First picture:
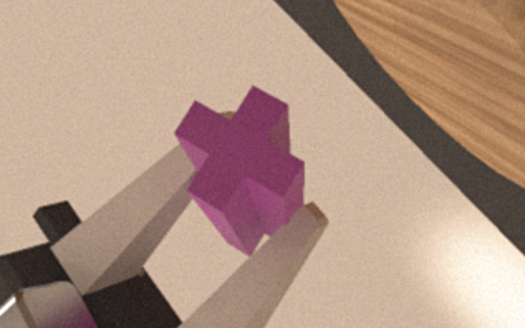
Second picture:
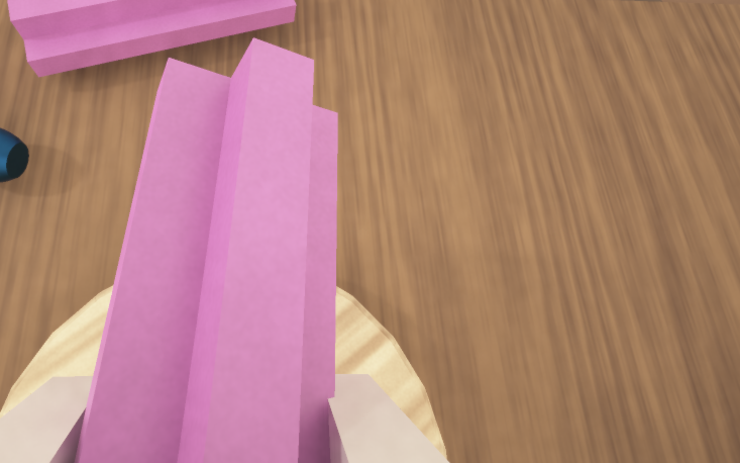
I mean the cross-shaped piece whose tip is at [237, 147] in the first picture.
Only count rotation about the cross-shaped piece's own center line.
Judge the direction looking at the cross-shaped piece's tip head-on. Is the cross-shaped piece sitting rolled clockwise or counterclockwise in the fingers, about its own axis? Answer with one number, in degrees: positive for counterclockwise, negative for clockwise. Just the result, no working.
+20
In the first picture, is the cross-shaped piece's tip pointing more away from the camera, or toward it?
toward
